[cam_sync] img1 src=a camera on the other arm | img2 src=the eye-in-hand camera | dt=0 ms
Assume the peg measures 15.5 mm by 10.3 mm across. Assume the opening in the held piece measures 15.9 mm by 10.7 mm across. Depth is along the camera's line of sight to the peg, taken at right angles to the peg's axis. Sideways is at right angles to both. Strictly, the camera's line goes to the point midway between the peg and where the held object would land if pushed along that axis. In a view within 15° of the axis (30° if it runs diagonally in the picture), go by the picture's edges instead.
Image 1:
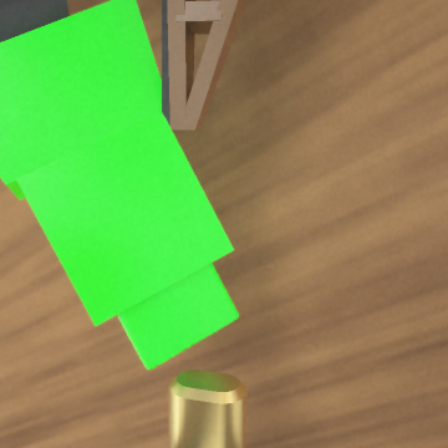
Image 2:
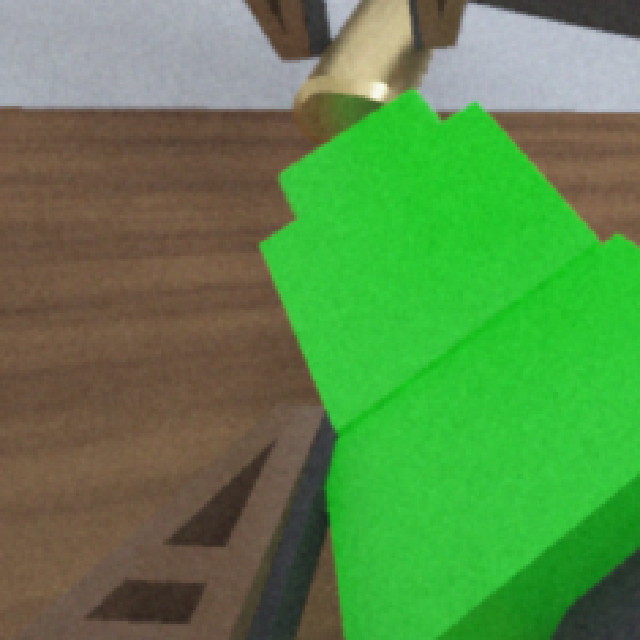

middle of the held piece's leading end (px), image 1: (188, 338)
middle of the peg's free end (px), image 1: (207, 380)
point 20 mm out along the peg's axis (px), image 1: (209, 283)
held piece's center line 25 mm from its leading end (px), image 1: (130, 229)
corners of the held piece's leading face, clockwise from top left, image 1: (140, 358), (220, 311), (241, 316), (148, 371)
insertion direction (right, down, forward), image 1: [-0.01, 0.97, 0.24]
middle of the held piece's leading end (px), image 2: (371, 169)
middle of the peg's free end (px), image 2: (346, 118)
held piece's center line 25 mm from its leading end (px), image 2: (444, 286)
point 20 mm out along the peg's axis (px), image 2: (307, 191)
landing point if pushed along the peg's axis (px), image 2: (381, 146)
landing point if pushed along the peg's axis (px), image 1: (188, 368)
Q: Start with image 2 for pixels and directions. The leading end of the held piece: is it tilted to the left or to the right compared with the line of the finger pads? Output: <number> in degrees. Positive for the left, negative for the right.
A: 30
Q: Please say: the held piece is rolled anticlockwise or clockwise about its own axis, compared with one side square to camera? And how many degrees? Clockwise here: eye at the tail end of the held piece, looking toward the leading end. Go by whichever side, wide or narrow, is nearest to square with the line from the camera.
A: 0 deg
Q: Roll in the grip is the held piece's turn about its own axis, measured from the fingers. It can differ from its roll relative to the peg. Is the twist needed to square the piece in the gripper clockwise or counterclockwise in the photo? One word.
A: clockwise
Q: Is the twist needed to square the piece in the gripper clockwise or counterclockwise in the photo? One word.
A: clockwise
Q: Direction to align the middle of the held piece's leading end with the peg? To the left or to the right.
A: left
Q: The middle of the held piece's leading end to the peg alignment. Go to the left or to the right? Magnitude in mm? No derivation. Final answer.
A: 5.9 mm left
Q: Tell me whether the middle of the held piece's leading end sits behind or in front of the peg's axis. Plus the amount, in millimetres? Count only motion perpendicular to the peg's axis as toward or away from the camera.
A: 1.6 mm behind
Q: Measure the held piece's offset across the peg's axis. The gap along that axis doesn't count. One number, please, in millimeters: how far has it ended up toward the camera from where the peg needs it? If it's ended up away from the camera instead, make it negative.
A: -1.6 mm
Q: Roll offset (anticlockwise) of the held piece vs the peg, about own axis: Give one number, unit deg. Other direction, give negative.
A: 31
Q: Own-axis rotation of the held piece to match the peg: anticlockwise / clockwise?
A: clockwise
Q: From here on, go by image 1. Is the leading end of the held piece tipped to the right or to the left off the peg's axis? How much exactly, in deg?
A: 29 deg right
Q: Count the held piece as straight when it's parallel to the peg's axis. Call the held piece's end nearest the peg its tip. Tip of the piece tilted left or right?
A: Right
